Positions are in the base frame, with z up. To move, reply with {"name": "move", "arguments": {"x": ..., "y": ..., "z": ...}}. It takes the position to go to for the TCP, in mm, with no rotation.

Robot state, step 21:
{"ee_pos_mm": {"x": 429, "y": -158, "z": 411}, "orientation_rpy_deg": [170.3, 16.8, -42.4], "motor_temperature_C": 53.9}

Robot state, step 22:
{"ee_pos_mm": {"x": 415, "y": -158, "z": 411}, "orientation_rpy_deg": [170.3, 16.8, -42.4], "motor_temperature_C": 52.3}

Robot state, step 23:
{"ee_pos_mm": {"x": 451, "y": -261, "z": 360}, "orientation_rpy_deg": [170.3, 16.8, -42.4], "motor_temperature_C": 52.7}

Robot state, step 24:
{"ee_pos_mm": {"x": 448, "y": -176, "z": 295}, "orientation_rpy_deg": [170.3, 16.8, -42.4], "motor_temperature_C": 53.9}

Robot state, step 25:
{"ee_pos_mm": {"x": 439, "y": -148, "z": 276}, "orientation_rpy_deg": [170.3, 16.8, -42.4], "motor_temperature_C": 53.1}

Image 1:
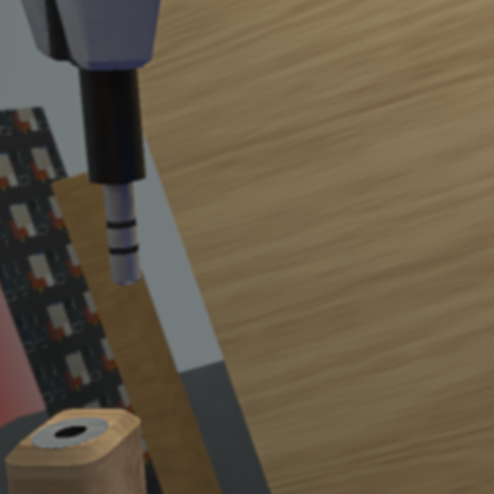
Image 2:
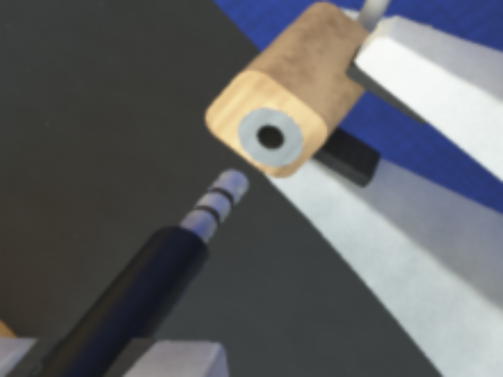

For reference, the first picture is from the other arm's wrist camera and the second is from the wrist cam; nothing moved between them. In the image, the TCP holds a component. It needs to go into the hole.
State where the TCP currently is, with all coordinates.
{"x": 439, "y": -148, "z": 276}
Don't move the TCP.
{"name": "move", "arguments": {"x": 439, "y": -148, "z": 276}}
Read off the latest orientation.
[170.3, 16.8, -42.4]
